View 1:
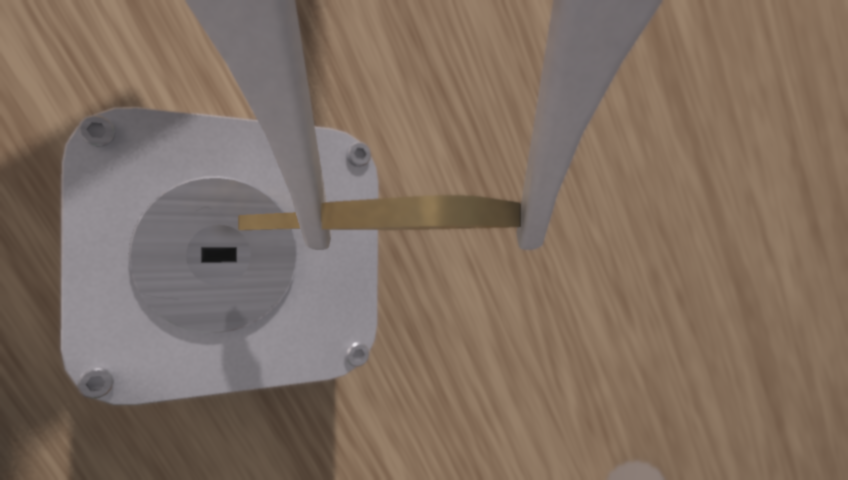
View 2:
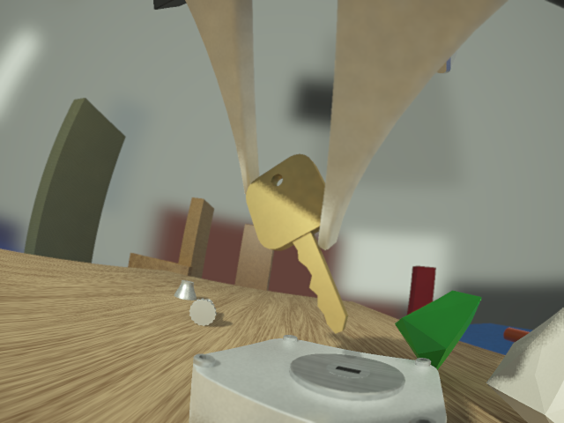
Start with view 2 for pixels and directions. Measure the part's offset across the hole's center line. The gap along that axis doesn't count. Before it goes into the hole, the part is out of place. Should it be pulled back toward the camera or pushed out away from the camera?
Pushed out
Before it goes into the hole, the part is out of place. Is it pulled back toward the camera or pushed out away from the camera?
Pulled back
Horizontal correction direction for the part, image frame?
right
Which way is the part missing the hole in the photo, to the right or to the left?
It's missing it to the left.
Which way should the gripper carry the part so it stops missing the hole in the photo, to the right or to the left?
It should carry it to the right.
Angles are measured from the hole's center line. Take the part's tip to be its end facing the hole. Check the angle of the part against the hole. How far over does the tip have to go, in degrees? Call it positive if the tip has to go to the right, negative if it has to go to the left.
-30°
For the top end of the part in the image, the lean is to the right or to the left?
left
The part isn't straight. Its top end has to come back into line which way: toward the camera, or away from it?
toward
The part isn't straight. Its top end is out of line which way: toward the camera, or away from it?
away
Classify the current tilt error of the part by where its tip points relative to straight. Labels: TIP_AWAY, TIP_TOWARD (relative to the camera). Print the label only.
TIP_TOWARD
